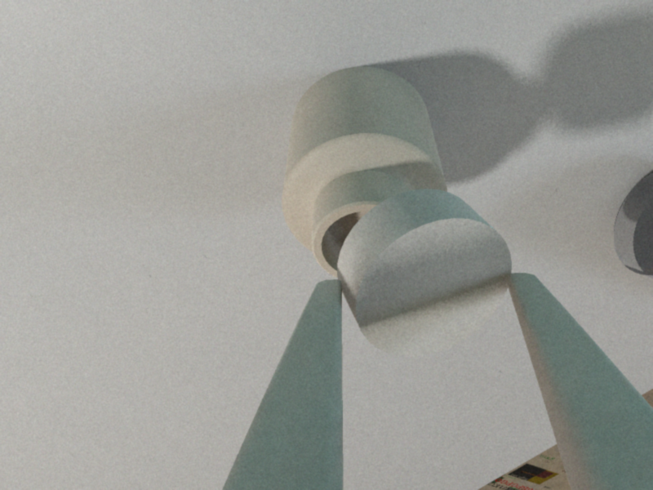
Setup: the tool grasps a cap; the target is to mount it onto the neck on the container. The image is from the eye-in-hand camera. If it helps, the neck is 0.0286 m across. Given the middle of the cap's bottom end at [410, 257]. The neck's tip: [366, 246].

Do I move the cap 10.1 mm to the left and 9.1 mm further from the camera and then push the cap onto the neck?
Not yet. Tilt the cap's tail end 17.6° to the left and 7.3° further from the camera, pivoting on its leading end. Then make that move, and guide it straight on.
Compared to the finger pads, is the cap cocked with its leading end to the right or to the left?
Left
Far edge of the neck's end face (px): [371, 283]
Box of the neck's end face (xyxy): [313, 204, 419, 283]
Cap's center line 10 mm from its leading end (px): [428, 283]
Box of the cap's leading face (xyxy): [337, 188, 479, 318]
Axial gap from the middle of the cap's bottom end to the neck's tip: 15.3 mm
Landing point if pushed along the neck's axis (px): [403, 215]
